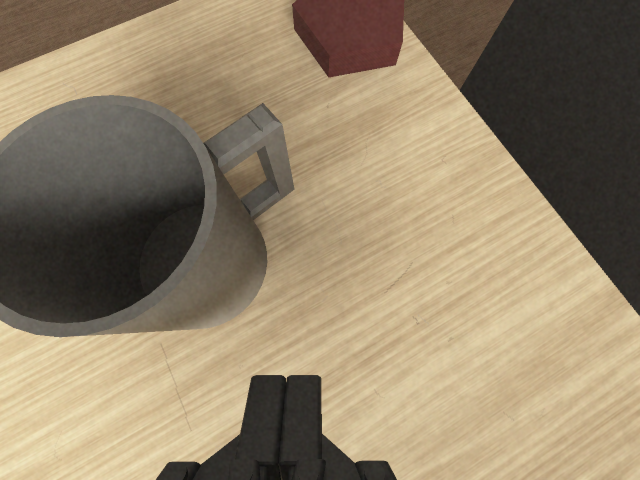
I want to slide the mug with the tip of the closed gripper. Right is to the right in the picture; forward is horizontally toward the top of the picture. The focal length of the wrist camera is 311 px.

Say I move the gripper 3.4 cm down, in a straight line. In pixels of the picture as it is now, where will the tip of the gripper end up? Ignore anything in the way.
(295, 375)

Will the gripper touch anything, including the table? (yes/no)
no

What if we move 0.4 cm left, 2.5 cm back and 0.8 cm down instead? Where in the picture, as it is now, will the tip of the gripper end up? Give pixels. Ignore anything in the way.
(275, 472)

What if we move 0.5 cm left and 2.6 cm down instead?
(282, 378)

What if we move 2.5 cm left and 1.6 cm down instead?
(223, 383)

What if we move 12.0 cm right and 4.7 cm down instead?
(555, 370)
